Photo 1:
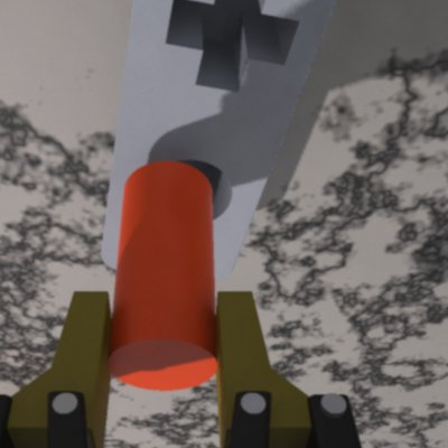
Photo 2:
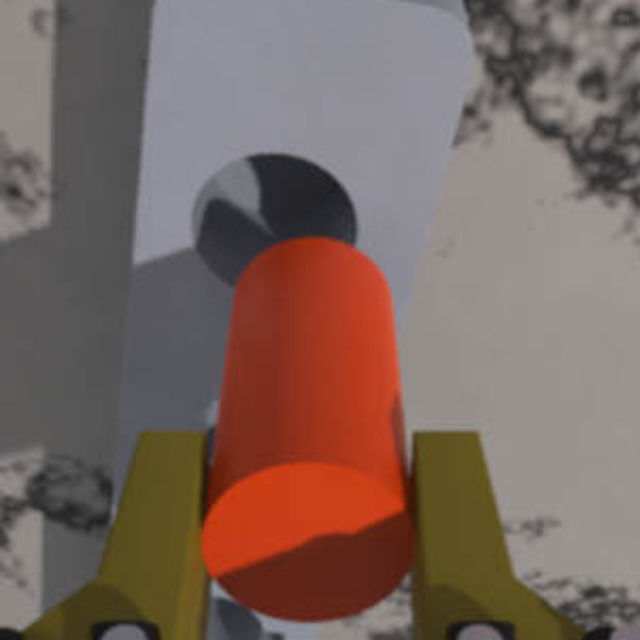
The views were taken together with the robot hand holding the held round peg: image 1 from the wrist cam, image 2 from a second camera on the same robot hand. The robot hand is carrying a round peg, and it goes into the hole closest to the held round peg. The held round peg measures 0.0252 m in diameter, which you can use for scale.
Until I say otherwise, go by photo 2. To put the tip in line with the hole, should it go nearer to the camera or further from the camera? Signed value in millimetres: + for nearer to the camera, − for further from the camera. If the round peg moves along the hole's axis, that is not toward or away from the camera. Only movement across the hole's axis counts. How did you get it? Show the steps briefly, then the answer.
Photo 2: tip at (313, 309), hole at (274, 229)
Photo 1: tip at (167, 194), hole at (188, 194)
Let g be the gap along the axis, d the offset away from photo 2's camera, and s the offset to the right in photo 2
s ≈ 6.7 mm
In photo 2 it looks 11.9 mm out along the axis: 0.52 g + 0.85 d - 0.03 s = 11.9
In photo 1 it looks -0.3 mm out along the axis: 0.65 g - 0.76 d - 0.07 s = -0.3
Solving: g = 9.9 mm, d = 8.2 mm
=> +8.2
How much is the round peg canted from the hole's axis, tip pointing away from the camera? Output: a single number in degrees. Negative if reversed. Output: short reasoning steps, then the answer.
If it were straight, the round peg would be seen about 35° from end-on
It's seen about 30° from end-on
Its back end leans 35 - 30 = 5° nearer to the camera, so its tip points further from the camera
=> +5
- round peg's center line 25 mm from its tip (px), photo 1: (165, 263)
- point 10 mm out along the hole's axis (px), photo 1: (189, 217)
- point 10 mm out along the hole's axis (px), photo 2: (272, 263)
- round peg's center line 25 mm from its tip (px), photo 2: (311, 401)
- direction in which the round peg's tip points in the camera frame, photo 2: [-0.01, -0.58, 0.81]
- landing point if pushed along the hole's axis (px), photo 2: (313, 274)
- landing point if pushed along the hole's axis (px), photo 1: (168, 172)
